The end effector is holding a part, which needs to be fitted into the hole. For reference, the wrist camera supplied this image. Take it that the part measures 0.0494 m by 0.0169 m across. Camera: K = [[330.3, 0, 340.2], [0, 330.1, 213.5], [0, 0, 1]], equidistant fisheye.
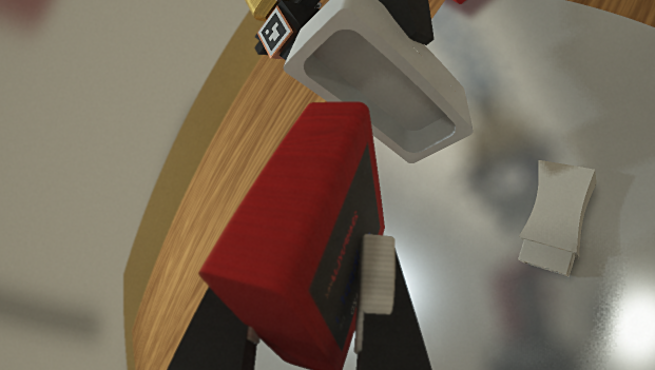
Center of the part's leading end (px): (350, 175)
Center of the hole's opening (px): (385, 99)
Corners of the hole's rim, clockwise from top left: (296, 68), (345, 22), (461, 131), (412, 156)
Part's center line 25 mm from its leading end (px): (323, 243)
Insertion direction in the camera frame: [0.12, -0.86, 0.50]
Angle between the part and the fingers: 16°
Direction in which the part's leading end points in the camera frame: [0.29, -0.74, 0.61]
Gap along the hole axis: 25.5 mm
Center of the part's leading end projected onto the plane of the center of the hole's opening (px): (358, 116)

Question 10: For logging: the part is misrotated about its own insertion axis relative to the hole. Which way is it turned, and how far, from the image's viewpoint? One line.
clockwise 36 degrees

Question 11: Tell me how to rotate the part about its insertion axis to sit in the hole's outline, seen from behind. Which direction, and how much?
Counterclockwise, 36 degrees

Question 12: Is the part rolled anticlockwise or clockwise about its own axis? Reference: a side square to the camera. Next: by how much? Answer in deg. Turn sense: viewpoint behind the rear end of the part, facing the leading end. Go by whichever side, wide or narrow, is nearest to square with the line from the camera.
25° anticlockwise

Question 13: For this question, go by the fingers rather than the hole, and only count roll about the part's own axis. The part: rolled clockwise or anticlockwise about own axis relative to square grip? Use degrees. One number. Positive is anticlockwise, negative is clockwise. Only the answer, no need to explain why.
+13

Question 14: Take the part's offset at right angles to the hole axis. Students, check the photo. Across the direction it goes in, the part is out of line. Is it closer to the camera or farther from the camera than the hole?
Farther

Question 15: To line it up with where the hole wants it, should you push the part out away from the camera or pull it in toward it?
Pull in

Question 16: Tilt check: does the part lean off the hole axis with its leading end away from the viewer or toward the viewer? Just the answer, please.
Away

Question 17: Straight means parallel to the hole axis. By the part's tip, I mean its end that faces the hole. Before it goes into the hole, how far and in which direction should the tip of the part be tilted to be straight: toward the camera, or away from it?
9° toward the camera
